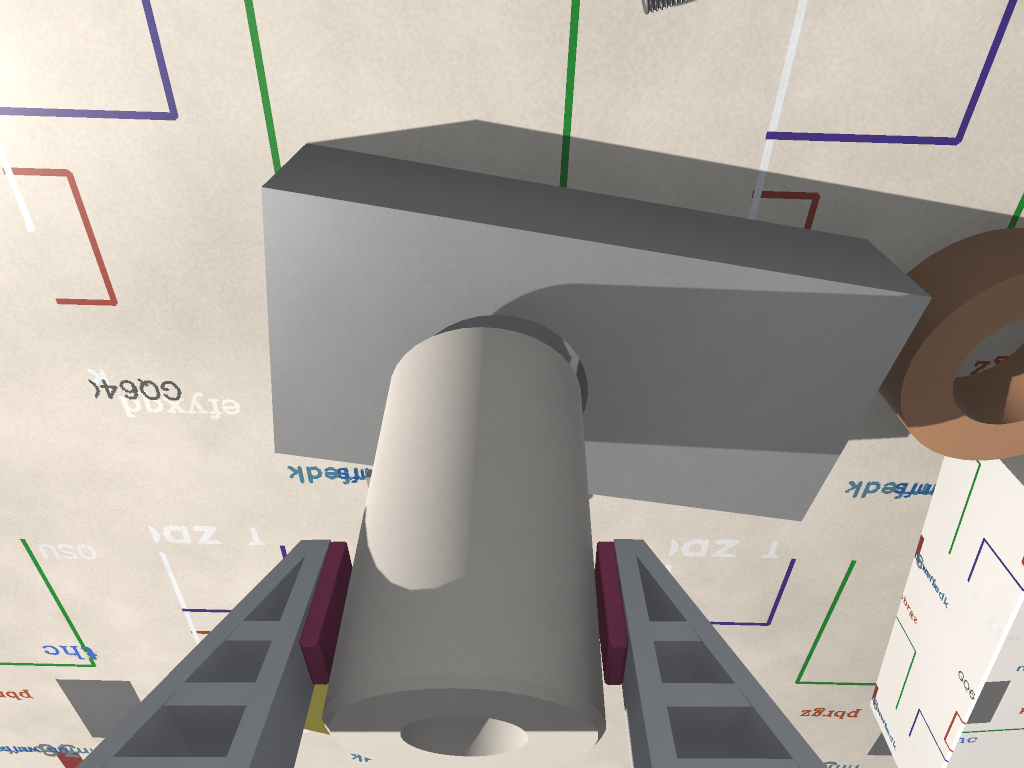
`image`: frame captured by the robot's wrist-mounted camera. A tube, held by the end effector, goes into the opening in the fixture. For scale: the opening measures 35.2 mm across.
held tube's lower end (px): [485, 399]
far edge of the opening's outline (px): [492, 462]
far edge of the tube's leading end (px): [482, 458]
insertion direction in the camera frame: [0.01, -0.57, 0.82]
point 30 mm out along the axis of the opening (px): [491, 504]
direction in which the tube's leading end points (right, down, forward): [0.01, -0.72, 0.70]
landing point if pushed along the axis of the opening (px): [487, 372]
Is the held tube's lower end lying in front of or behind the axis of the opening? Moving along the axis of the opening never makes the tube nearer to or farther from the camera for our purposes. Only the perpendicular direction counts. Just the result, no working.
in front
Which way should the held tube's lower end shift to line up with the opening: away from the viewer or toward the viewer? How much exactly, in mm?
5.1 mm away
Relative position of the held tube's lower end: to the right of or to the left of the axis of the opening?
left
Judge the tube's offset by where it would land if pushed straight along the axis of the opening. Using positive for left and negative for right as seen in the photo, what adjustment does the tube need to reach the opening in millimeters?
-2.2 mm
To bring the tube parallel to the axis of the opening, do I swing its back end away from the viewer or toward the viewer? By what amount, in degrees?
11° toward
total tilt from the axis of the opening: 11°
